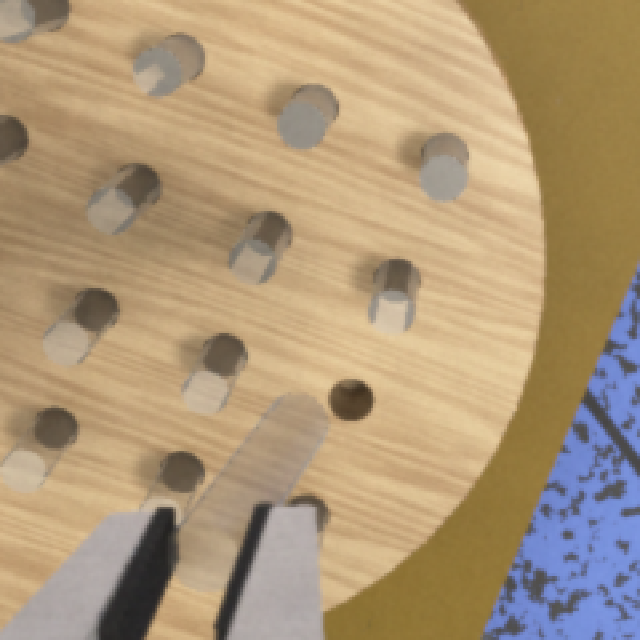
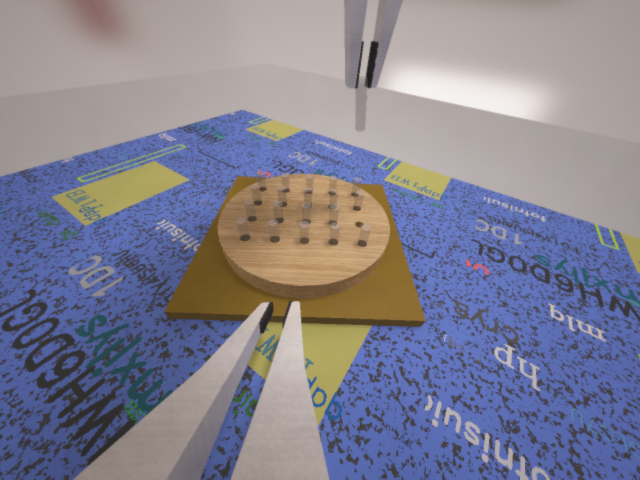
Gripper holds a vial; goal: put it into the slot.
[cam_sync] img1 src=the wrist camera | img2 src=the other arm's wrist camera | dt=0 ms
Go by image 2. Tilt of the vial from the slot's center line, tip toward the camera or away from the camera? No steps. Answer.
away
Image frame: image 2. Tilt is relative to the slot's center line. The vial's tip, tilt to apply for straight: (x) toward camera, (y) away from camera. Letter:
x
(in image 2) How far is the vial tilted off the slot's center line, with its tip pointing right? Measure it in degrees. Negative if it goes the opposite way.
7.6
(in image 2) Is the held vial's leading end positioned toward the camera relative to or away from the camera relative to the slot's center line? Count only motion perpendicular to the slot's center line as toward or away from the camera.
away
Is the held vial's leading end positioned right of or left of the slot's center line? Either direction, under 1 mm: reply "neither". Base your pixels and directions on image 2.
left
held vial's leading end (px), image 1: (300, 419)
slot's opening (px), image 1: (351, 400)
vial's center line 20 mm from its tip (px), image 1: (252, 486)
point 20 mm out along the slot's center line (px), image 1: (342, 440)
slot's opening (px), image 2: (359, 224)
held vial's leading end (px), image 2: (360, 129)
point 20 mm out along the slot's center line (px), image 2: (362, 209)
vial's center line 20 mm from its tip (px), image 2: (361, 103)
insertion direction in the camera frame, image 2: [-0.07, 0.70, 0.71]
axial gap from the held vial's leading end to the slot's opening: 83 mm
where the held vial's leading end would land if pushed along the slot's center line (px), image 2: (347, 207)
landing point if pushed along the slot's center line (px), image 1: (350, 255)
